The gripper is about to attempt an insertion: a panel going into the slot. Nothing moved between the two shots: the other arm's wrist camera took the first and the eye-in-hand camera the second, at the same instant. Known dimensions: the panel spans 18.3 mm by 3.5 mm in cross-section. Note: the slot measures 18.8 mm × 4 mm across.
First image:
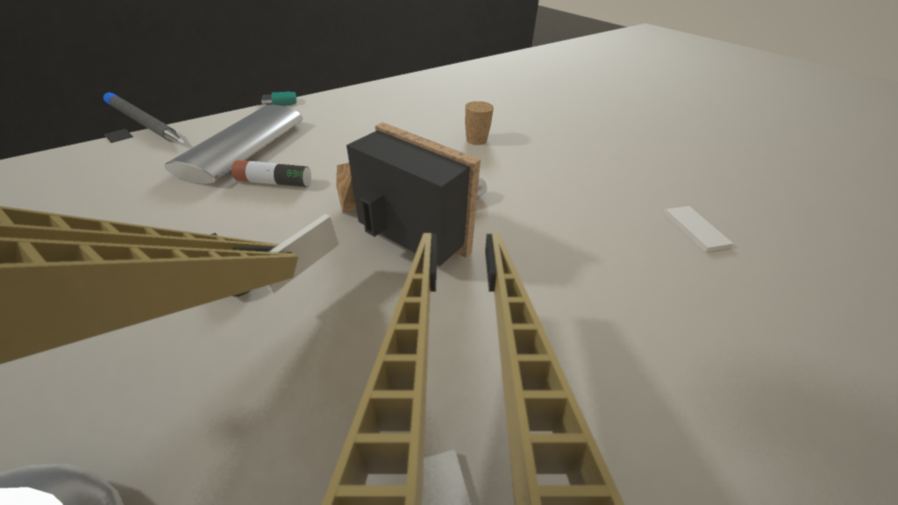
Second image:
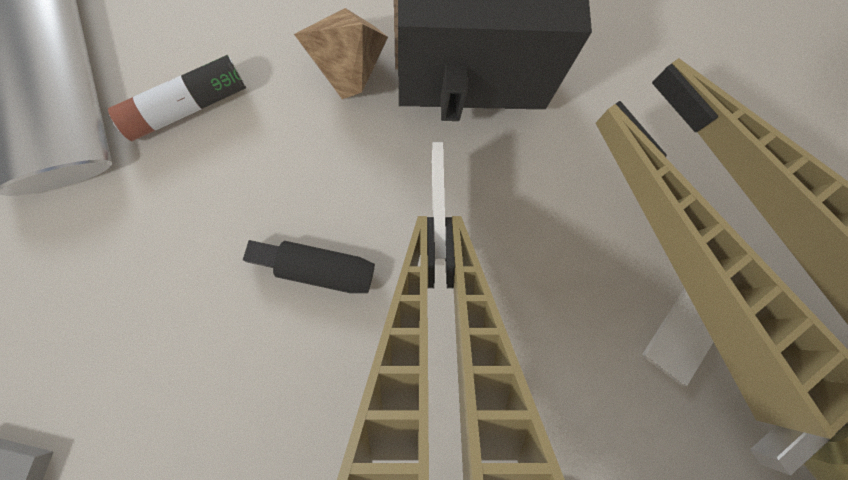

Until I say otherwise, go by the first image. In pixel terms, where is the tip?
(332, 229)

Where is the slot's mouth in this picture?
(367, 218)

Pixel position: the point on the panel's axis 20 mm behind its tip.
(300, 252)

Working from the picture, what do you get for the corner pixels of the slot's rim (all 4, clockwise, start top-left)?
(362, 202), (368, 205), (371, 234), (366, 231)

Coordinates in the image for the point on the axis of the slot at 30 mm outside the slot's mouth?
(321, 248)

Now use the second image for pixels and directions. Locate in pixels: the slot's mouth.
(453, 107)

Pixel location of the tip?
(437, 151)

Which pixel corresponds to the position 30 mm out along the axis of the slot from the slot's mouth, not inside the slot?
(454, 185)

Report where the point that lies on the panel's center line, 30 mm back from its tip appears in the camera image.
(439, 234)

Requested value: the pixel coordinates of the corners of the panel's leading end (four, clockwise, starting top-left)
(432, 141), (443, 141), (441, 160), (431, 160)

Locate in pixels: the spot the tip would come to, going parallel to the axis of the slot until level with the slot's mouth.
(436, 106)

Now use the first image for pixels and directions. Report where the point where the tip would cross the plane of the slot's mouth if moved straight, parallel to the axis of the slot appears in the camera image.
(358, 213)

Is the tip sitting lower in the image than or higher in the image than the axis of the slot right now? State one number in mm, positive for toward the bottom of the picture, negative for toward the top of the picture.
-4.7

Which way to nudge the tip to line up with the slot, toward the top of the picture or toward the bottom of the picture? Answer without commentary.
down

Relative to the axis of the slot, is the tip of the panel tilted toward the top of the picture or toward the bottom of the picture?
up

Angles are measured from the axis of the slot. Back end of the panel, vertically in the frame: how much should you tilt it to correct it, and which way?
3°, up

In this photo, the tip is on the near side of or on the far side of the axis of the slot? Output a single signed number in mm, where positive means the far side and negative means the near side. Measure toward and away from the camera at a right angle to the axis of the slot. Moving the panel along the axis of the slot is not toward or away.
4.0

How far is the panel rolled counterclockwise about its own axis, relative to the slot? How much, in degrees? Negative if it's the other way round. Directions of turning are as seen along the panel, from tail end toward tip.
3

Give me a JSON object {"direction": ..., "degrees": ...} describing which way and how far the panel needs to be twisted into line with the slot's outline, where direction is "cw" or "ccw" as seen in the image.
{"direction": "cw", "degrees": 3}

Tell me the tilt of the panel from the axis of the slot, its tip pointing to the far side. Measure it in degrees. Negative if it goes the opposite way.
-1

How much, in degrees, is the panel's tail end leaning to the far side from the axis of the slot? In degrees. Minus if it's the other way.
1

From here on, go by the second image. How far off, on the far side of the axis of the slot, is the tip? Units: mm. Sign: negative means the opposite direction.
-1.3
